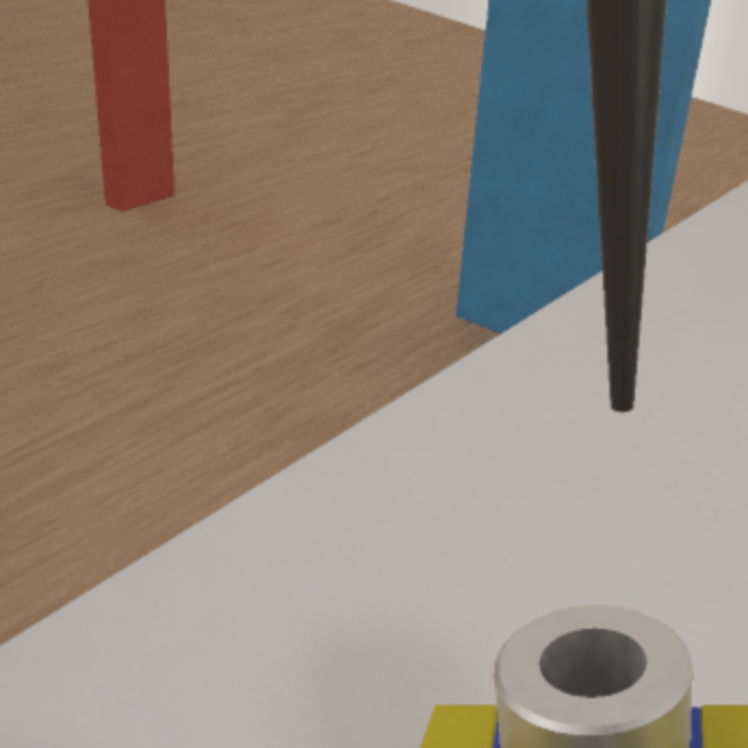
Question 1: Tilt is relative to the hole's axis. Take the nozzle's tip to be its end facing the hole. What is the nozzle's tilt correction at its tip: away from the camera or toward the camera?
The tip needs 2° away from the camera.

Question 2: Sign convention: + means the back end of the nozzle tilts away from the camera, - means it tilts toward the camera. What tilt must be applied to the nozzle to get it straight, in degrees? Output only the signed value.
-2

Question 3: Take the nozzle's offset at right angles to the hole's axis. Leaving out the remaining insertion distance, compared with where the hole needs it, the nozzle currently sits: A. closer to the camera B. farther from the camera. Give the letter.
A

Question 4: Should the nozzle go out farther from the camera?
Yes

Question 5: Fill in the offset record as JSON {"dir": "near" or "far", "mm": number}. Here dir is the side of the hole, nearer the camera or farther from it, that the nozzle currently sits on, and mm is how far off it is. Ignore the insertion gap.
{"dir": "near", "mm": 1}

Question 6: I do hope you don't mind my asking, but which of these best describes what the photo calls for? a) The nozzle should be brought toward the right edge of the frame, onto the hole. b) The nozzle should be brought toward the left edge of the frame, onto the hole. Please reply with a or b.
b
